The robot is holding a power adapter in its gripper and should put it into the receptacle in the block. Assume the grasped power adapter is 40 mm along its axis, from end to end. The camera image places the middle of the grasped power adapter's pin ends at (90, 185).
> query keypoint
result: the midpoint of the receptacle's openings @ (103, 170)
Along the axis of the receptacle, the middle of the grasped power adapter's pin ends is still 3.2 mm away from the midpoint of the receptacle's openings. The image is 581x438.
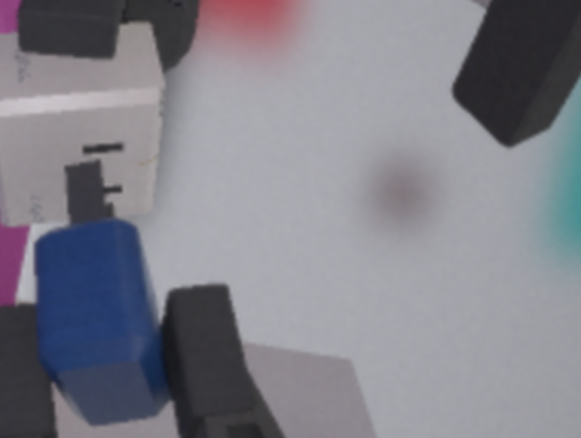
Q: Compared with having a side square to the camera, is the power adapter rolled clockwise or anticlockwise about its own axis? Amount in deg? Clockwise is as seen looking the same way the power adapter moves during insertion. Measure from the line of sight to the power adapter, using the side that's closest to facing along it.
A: 8 degrees anticlockwise
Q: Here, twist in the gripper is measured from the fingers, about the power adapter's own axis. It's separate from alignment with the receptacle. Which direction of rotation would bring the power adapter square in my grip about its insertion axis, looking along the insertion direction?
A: Clockwise
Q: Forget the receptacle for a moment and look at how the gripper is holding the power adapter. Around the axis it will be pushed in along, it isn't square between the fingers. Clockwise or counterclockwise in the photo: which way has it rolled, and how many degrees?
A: counterclockwise, 11 degrees
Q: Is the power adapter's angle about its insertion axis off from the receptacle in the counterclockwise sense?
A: Yes.
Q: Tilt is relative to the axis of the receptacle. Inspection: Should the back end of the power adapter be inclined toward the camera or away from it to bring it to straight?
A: The back end should be inclined 3° away from the camera.
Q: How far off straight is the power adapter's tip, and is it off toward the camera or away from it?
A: 3°, away from the camera
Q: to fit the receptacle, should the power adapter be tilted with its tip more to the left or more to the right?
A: left
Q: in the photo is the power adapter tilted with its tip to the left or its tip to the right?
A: right
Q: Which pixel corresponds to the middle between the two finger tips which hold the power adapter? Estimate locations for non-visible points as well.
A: (104, 317)
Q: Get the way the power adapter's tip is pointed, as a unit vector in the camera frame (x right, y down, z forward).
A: [-0.11, -0.80, 0.59]
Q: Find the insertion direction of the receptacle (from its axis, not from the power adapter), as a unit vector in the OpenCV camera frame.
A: [-0.14, -0.82, 0.55]
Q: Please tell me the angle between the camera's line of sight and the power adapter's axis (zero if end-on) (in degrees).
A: 51
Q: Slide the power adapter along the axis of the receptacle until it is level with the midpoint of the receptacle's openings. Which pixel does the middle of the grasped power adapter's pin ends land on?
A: (88, 171)
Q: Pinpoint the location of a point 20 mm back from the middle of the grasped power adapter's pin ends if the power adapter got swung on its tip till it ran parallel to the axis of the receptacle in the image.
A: (103, 283)
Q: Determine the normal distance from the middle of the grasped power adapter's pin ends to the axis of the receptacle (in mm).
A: 2.8
